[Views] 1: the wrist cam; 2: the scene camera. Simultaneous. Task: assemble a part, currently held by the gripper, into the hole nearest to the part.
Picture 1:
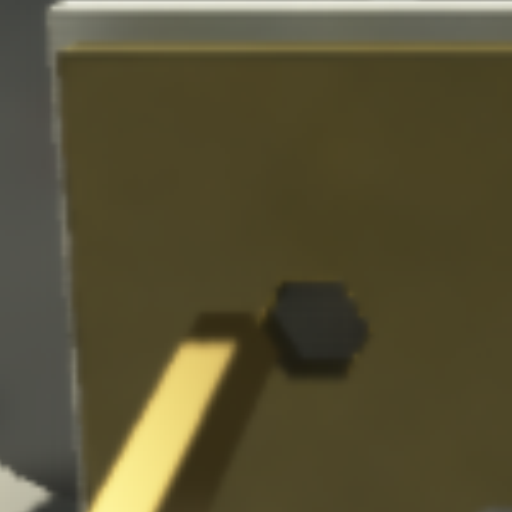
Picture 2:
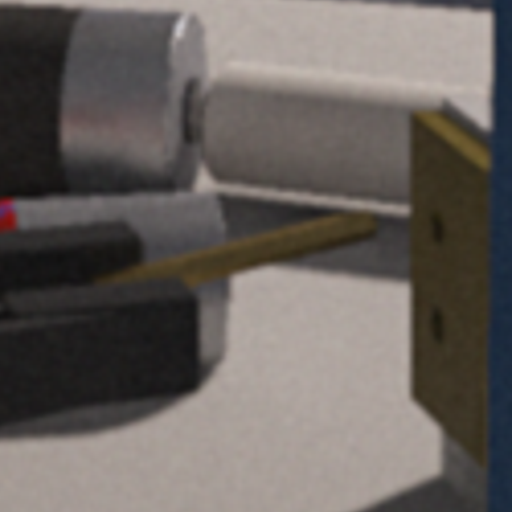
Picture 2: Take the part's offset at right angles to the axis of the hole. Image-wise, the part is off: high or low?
High
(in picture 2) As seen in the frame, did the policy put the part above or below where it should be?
Above
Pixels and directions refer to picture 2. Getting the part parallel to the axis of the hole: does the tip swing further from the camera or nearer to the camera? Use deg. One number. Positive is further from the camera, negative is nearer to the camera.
+3
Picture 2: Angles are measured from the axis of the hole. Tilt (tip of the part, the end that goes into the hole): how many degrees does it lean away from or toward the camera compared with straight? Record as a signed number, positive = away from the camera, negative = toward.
-3°
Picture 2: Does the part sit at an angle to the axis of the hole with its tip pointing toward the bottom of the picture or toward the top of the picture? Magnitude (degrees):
Up, 8°
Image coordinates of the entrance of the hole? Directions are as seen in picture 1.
(312, 330)
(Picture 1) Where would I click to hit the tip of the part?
(229, 351)
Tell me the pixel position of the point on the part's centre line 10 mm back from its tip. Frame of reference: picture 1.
(189, 432)
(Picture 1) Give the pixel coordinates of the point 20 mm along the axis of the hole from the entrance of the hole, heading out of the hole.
(239, 424)
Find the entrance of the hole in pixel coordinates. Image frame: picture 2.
(437, 226)
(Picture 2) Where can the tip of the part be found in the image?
(373, 222)
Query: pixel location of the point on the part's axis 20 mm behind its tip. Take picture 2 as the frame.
(233, 258)
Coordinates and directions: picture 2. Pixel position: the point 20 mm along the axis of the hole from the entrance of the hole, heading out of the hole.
(297, 242)
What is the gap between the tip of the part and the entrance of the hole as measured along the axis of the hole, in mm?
8.4 mm
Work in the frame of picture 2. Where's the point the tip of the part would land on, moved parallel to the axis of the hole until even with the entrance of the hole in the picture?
(431, 215)
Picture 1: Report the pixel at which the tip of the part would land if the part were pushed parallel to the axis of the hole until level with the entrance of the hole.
(261, 315)
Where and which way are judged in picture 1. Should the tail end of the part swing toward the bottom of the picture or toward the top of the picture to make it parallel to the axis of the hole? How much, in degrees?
Up, 8°
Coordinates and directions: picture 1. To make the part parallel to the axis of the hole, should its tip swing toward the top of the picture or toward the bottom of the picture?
Down
